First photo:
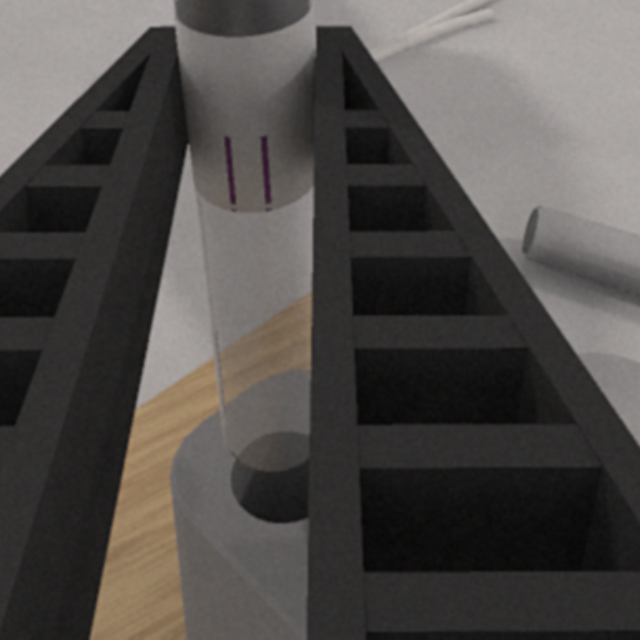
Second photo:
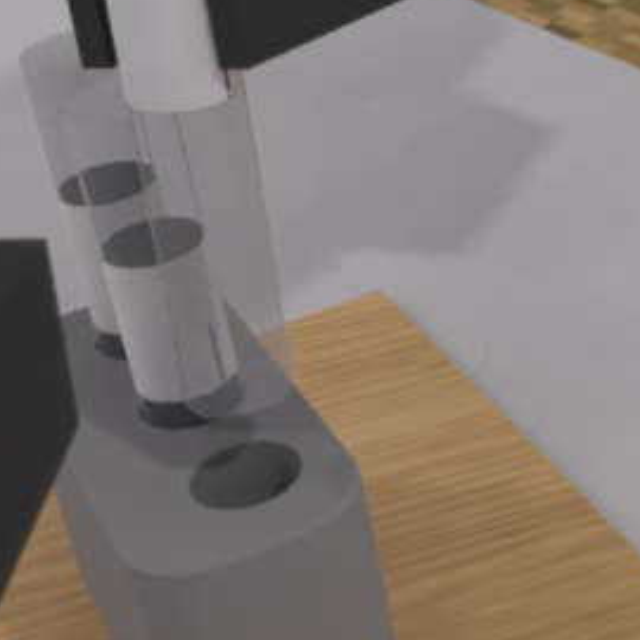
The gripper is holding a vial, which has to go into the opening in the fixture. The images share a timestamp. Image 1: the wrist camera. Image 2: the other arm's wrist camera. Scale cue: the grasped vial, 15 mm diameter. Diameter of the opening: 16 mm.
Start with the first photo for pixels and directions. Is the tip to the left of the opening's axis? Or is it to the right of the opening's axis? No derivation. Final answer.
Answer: Left
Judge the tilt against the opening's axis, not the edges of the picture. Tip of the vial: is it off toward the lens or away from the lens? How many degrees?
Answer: Away from the lens, 3°
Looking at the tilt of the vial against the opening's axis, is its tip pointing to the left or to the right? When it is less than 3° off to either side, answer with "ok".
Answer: ok
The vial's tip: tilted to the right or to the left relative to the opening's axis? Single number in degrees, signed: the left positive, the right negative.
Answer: -1
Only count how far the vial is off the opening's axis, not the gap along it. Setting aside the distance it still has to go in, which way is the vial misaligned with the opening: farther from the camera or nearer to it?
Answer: Nearer
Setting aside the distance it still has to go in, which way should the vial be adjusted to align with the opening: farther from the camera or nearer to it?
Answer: Farther
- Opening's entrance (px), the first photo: [284, 475]
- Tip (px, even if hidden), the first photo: [275, 428]
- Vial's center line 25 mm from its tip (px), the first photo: [265, 297]
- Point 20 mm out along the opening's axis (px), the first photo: [280, 374]
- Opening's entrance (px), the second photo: [245, 474]
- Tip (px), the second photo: [240, 394]
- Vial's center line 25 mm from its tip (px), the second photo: [211, 232]
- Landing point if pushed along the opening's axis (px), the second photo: [258, 465]
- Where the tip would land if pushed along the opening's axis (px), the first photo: [277, 488]
